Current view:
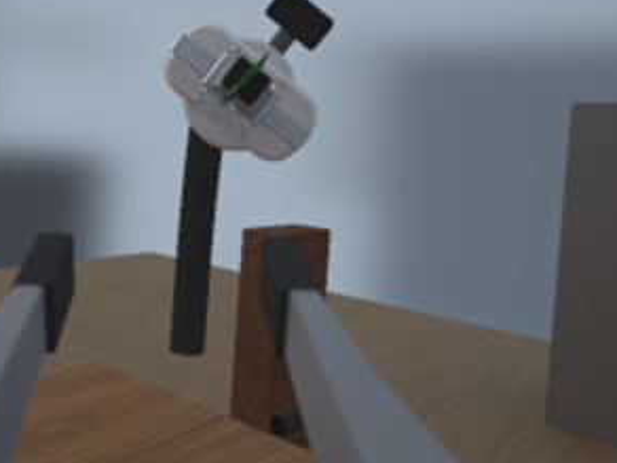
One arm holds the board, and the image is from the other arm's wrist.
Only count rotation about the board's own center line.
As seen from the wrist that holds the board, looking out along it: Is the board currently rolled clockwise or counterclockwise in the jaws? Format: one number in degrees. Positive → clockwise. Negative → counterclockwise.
-6
